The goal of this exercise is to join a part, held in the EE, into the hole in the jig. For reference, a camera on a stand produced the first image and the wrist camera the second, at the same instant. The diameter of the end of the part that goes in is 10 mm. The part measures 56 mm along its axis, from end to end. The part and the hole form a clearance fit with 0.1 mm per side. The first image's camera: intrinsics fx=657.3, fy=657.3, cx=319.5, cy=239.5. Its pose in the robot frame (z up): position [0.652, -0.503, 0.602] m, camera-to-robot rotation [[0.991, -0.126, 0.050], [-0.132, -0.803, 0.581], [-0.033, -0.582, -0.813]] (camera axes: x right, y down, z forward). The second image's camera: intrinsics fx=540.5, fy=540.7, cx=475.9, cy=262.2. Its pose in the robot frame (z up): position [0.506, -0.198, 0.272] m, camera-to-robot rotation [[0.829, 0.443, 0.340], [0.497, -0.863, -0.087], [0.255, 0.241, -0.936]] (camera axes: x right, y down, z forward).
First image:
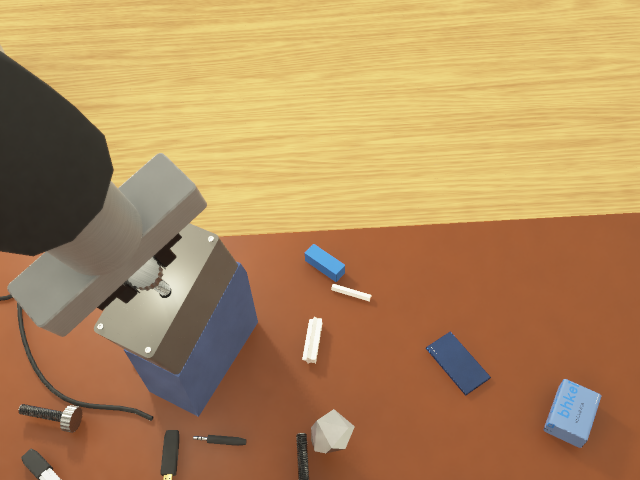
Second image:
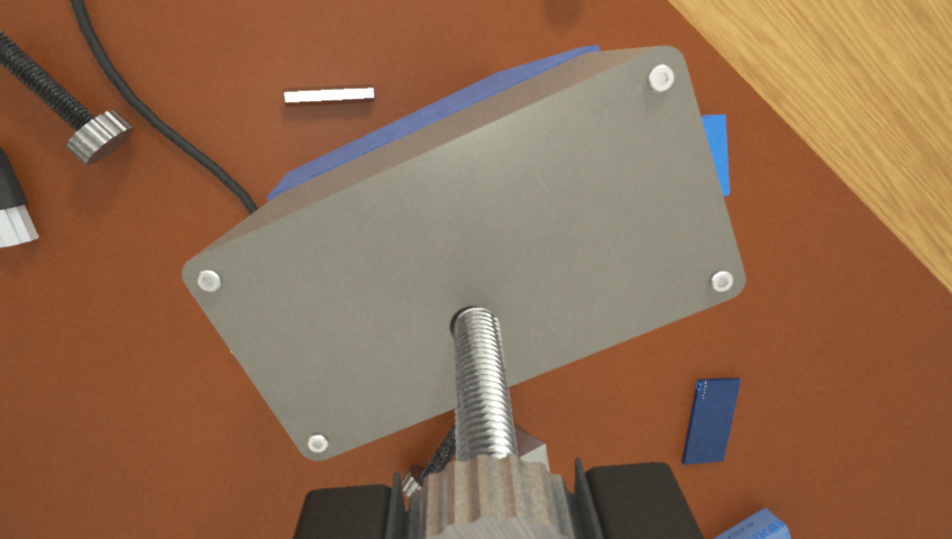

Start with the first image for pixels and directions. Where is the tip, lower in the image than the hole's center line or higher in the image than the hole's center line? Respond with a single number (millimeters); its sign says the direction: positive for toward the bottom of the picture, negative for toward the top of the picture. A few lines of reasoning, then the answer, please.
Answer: Tip at [164, 289], hole at [165, 292]
Gap along the axis ≈ 1.7 mm
Pushed straight in, it lands at [165, 290]
Its miss has a component of 1.8 px toward the top of the picture
Scale that way ≈ 1.22 px/mm
Offset = 1.8 / 1.22 = 1.5 mm
Answer: -1.5
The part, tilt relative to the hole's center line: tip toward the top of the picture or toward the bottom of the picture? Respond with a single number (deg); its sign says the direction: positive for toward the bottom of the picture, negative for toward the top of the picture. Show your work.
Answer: Tip at [164, 289]
50 mm back along its center line: [145, 273]
If it were straight, that would be at [139, 266]
The difference has a component of 6.6 px toward the bottom of the picture
At about 1.33 px/mm, that's 6.6 / 1.33 = 5.0 mm
Its tail end leans asin(5.0 / 50) = 6° that way, so its tip points toward the top of the picture
Answer: -6
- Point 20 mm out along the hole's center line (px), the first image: [156, 283]
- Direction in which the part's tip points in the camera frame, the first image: [0.05, 0.30, 0.95]
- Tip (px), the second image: [476, 325]
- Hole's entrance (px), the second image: [472, 326]
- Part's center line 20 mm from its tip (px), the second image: [481, 387]
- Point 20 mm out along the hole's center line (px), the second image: [476, 375]
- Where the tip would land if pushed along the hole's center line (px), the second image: [476, 321]
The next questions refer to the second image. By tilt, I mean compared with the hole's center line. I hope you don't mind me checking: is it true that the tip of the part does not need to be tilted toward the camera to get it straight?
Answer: Yes
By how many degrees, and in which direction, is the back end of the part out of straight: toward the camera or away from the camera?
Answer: 8°, away from the camera
